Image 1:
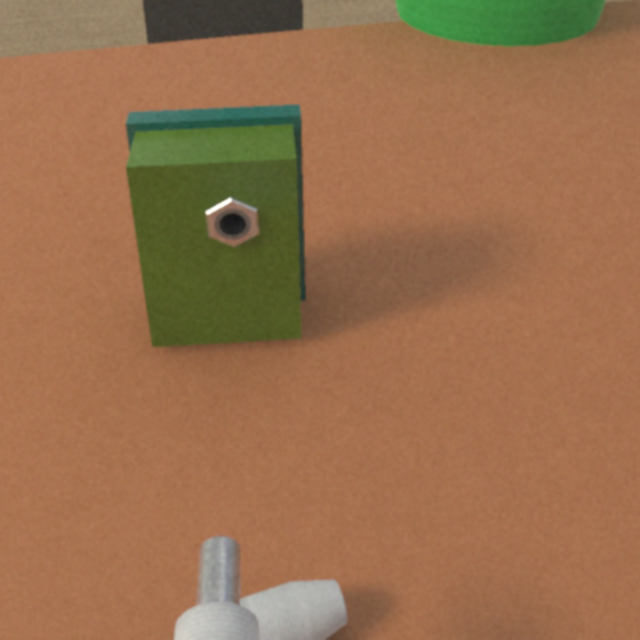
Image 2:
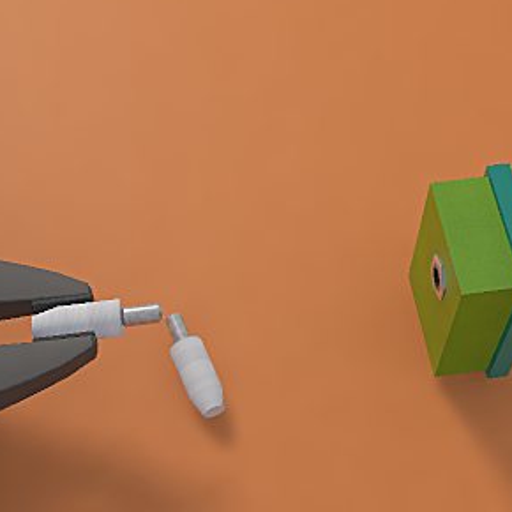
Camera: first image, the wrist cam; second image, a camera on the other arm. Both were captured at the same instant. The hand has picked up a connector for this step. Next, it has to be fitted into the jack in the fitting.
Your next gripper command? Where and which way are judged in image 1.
It's lined up and straight, so guide it straight in.
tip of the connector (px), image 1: (220, 544)
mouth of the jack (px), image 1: (232, 224)
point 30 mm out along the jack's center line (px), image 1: (229, 313)
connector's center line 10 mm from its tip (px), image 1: (217, 619)
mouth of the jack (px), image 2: (436, 277)
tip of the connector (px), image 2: (162, 312)
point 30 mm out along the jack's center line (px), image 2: (331, 291)
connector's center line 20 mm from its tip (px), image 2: (88, 321)
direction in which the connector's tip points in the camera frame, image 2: [0.99, -0.12, 0.10]
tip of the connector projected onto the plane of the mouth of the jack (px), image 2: (436, 277)
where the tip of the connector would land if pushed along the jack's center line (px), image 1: (231, 224)
